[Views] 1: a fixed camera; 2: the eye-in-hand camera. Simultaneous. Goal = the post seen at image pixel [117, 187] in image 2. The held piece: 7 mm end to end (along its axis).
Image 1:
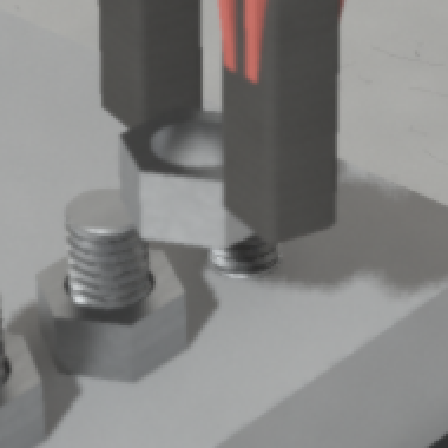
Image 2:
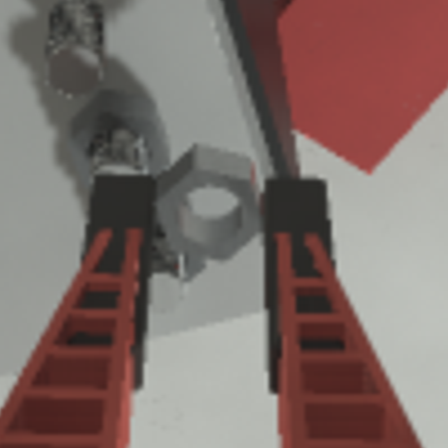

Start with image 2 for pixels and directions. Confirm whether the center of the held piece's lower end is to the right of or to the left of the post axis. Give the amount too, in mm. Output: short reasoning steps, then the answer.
Leading end at (210, 189), post at (117, 187)
Gap along the axis ≈ 5.5 mm
Pushed straight on, it lands at (209, 167)
Its miss has a component of 92.2 px to the right
Scale that way ≈ 7.33 px/mm
Offset = 92.2 / 7.33 = 12.6 mm
So: Right, 12.6 mm
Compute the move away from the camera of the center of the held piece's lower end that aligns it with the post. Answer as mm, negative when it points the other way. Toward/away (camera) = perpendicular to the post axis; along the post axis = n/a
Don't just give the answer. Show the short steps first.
Image 2: leading end at (210, 189), post at (117, 187)
Image 1: leading end at (200, 211), post at (105, 208)
Let g be the gap along the axis, d the offset away from image 2's camera, and s the offset to the right in image 2
s ≈ 12.6 mm
In image 2 it looks 0.0 mm out along the axis: 0.54 g + 0.84 d - 0.05 s = 0.0
In image 1 it looks -0.6 mm out along the axis: 0.84 g - 0.25 d - 0.48 s = -0.6
Solving: g = 5.6 mm, d = -2.9 mm
So: 2.9
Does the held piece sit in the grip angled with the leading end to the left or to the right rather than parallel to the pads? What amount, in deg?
0 degrees
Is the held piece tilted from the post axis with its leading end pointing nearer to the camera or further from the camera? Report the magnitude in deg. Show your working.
If it were straight, the held piece would be seen about 33° from end-on
It's seen about 30° from end-on
Its rear end leans 33 - 30 = 3° nearer to the camera, so its leading end points further from the camera
So: Further, 3 degrees
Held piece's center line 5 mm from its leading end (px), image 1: (200, 161)
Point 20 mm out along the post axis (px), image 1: (95, 21)
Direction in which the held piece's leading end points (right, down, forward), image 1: [0.05, 0.91, 0.41]
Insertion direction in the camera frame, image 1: [0.08, 0.88, 0.46]
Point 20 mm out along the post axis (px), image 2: (114, 273)
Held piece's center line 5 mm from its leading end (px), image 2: (210, 208)
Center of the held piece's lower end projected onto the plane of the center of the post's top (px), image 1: (202, 262)
